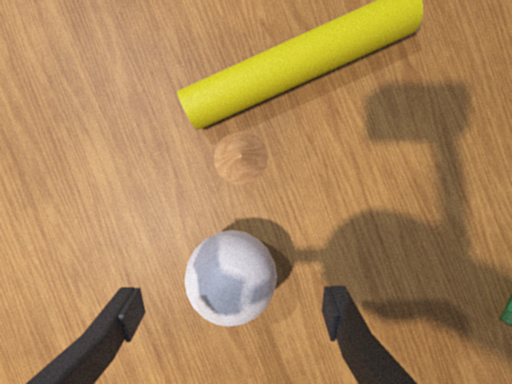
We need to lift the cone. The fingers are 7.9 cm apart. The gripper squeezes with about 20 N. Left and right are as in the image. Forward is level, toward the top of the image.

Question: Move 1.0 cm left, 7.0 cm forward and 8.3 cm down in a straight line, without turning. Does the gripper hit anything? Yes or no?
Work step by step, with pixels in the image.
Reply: Path of the gripper's tip: (232, 298) to (230, 159)
Height above the table: 9.6 cm to 1.3 cm
Nothing is in the way.
Answer: No
